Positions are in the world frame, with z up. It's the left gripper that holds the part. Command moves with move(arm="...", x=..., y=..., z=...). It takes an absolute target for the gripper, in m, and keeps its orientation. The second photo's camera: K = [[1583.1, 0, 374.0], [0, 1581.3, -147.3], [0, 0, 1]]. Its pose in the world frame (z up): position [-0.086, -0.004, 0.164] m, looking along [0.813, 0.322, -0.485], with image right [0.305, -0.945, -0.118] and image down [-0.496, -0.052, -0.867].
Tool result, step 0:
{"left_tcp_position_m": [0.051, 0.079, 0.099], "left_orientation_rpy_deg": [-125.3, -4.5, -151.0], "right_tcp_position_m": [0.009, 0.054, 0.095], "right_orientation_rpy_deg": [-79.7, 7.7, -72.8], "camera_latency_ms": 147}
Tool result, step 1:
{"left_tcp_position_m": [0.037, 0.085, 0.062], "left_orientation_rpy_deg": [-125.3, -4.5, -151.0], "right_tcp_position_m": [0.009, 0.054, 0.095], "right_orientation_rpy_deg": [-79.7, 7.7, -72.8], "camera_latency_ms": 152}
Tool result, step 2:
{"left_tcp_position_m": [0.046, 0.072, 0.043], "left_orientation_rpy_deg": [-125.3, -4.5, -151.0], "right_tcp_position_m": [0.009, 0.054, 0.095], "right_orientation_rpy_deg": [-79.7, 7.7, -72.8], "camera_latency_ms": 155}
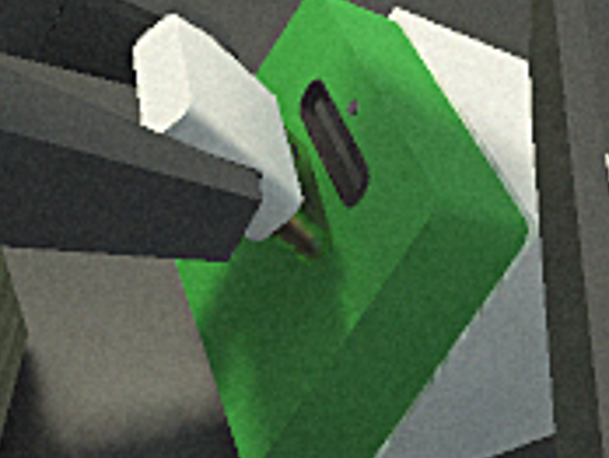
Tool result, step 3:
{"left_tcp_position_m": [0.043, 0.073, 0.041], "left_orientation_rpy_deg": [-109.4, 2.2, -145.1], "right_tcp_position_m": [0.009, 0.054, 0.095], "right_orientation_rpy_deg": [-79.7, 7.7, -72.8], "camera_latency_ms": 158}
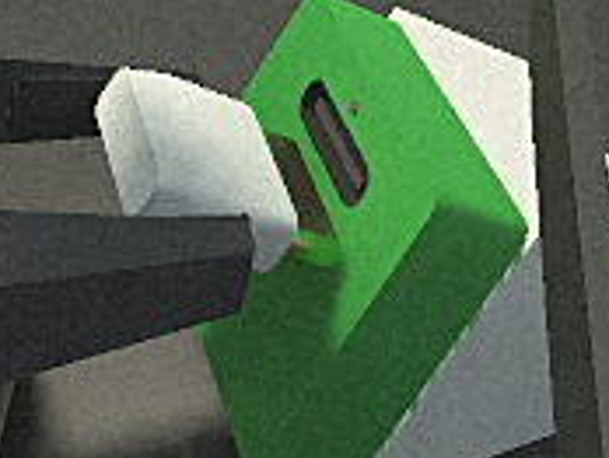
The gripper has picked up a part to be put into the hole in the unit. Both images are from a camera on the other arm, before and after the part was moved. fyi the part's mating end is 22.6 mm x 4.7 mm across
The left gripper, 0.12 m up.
move(arm="left", x=0.043, y=0.073, z=0.161)

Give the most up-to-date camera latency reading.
158 ms
